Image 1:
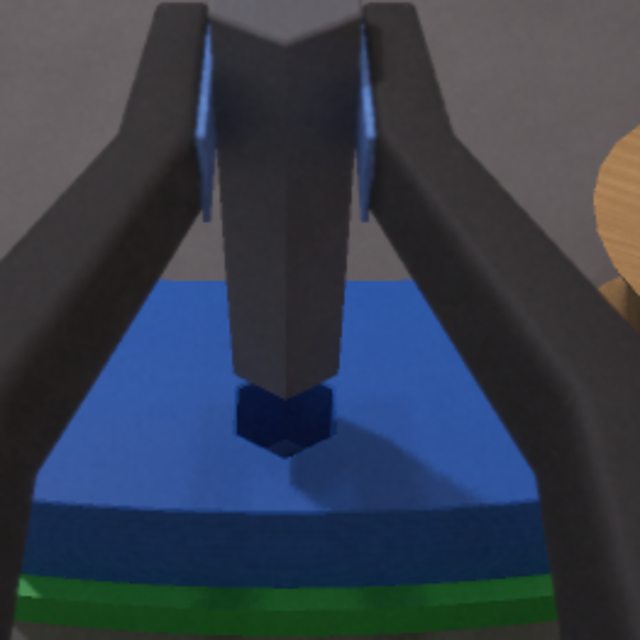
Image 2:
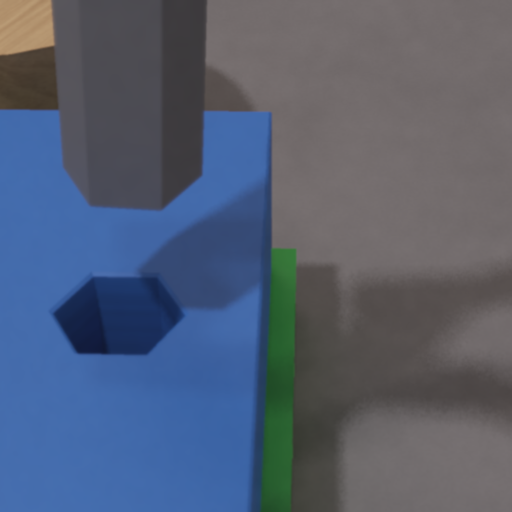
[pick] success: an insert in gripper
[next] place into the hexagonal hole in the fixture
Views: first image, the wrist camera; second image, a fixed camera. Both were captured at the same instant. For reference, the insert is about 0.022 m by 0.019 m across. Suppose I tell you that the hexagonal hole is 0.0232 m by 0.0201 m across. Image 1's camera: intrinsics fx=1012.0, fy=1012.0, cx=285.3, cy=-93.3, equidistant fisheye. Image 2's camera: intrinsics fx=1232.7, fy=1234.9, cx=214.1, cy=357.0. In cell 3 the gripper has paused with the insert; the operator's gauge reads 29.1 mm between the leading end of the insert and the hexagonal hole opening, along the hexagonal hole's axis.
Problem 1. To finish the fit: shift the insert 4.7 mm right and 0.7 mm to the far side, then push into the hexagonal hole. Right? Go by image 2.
No. That move goes the wrong way. Tilt the insert's top 3° left, pivoting on its tip. Shift the insert 4.7 mm left and 0.7 mm to the far side. Then guide it straight in.
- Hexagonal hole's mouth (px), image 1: (285, 410)
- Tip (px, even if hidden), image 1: (285, 350)
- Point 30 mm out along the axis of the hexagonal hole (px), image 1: (285, 328)
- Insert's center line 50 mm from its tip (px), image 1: (285, 175)
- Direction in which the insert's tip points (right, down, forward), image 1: [0.00, 0.84, 0.54]
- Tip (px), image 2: (132, 173)
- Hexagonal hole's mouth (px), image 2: (118, 311)
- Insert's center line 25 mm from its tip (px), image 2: (129, 29)
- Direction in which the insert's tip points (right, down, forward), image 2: [-0.03, 0.72, 0.70]
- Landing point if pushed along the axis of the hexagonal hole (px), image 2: (145, 312)
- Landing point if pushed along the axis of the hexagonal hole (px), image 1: (285, 429)
